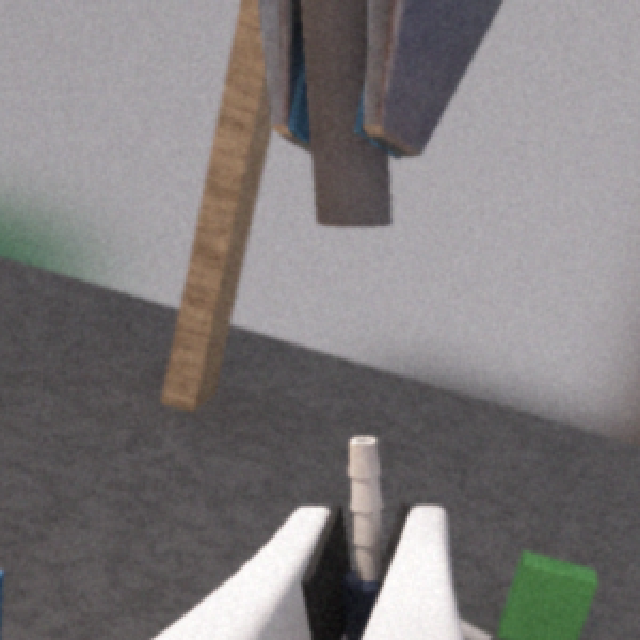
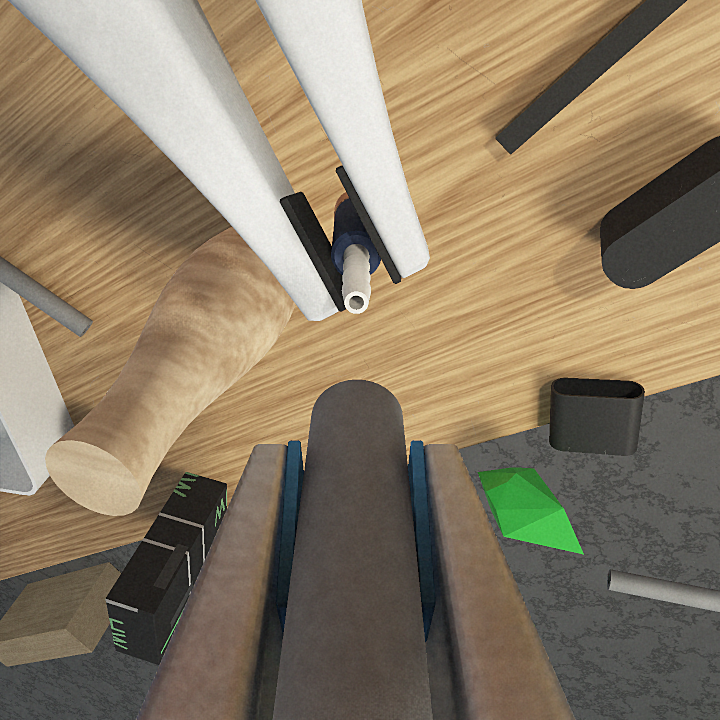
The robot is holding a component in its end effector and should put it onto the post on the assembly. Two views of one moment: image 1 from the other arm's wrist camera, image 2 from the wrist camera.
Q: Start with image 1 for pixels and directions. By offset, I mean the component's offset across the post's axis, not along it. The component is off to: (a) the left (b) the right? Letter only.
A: b
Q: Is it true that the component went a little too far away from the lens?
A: Yes
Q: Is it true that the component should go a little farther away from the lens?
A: No
